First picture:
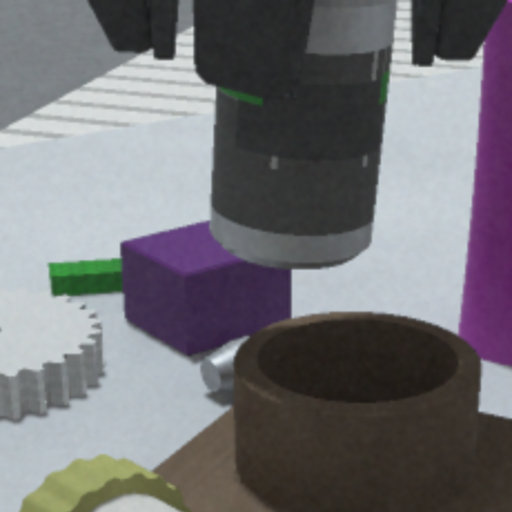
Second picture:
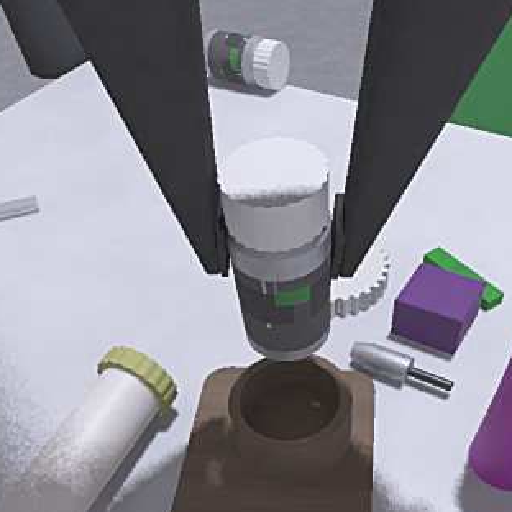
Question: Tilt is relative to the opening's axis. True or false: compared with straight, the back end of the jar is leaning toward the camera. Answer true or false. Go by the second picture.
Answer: true
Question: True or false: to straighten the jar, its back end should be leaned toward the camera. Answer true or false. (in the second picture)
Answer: false
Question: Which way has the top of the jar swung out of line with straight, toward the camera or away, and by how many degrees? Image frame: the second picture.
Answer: Toward the camera, 4°
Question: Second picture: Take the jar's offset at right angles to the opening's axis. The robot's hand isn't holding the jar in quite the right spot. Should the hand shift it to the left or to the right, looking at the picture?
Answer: It should shift it to the left.
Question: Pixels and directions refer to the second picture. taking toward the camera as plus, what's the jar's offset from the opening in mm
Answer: -12.8 mm
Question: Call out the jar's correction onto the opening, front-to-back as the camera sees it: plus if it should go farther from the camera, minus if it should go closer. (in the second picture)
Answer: -12.8 mm
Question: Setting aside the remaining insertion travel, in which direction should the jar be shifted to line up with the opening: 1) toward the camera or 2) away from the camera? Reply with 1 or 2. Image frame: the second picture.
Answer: 1
